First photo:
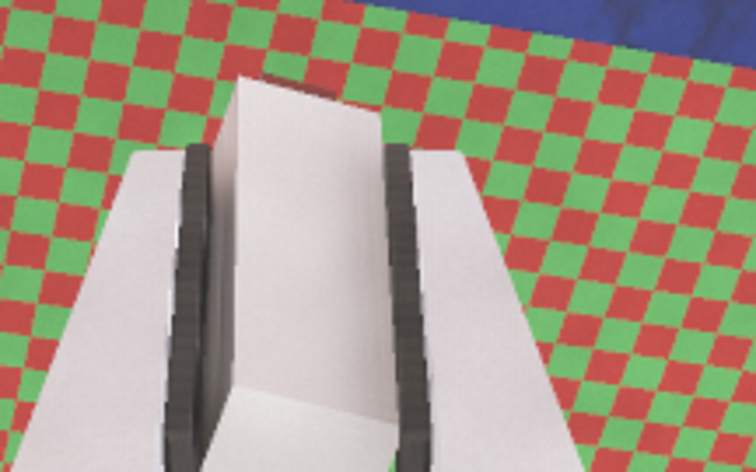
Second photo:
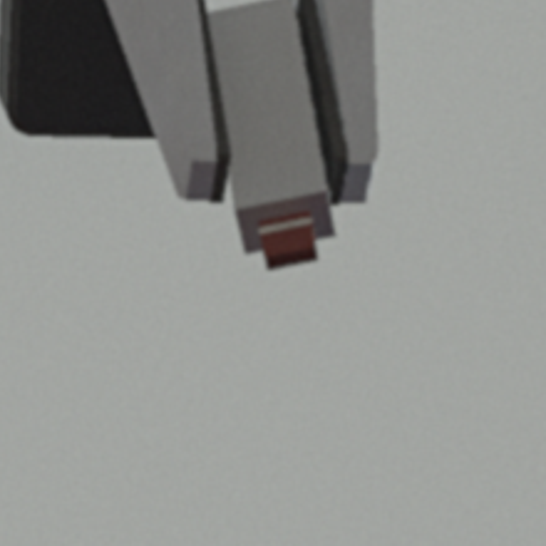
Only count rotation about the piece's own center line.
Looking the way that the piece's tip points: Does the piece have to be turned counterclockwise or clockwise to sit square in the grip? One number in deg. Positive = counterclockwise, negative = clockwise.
18
